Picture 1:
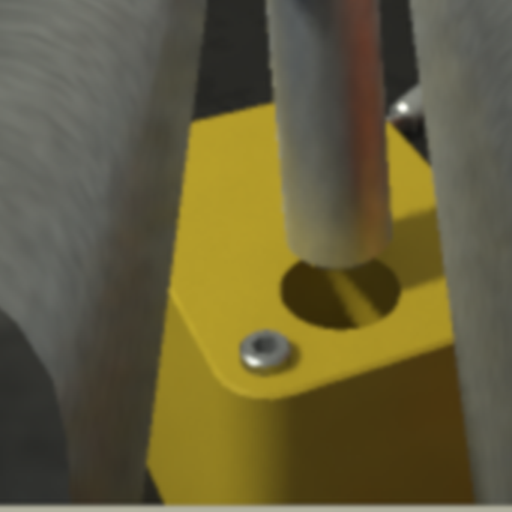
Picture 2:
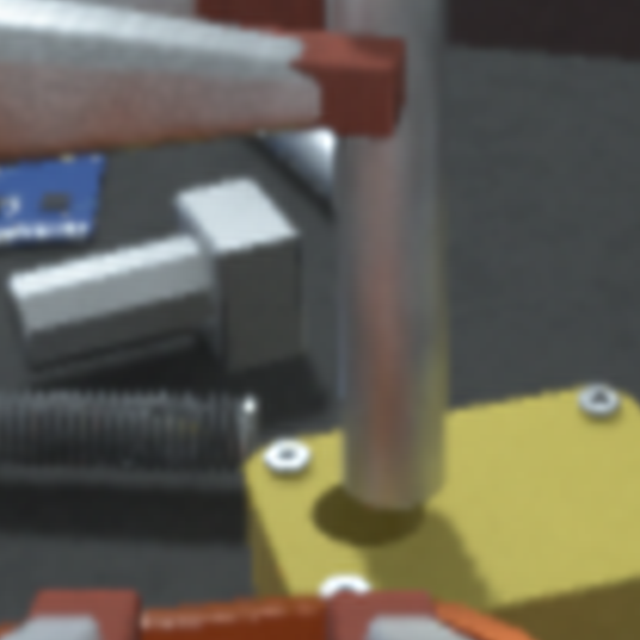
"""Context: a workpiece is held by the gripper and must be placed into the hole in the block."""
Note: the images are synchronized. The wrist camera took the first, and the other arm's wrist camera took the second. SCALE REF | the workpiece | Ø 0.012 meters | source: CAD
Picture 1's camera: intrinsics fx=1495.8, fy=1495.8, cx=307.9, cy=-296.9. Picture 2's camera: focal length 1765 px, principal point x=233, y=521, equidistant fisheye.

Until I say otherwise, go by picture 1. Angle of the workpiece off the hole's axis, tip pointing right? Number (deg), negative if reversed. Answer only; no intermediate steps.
+3.9
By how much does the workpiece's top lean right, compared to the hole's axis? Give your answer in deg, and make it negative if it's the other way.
-3.9
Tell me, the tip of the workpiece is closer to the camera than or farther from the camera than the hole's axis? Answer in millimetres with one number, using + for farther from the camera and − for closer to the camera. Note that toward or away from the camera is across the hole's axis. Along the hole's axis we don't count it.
+3
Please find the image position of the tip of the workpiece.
x=340, y=244
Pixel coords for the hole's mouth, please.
x=340, y=289
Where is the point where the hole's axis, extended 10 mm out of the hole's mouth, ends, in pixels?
x=340, y=210
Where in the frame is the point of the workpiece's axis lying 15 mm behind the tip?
x=331, y=126
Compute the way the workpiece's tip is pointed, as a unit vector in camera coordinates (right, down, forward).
[0.07, 0.96, 0.27]
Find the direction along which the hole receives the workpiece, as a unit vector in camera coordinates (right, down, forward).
[0.00, 0.96, 0.28]
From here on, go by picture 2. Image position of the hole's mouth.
x=368, y=511
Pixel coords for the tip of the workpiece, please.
x=394, y=489
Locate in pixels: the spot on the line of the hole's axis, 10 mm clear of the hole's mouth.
x=366, y=440
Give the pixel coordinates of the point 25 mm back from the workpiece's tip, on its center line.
x=391, y=292
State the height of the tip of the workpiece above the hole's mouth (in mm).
3
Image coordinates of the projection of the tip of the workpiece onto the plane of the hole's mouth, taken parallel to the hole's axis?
x=395, y=513
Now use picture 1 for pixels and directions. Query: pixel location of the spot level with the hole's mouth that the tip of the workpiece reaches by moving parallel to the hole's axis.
x=339, y=270
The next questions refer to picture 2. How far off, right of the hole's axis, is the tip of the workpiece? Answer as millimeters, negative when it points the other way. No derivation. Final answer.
+3
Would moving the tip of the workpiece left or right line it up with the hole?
left
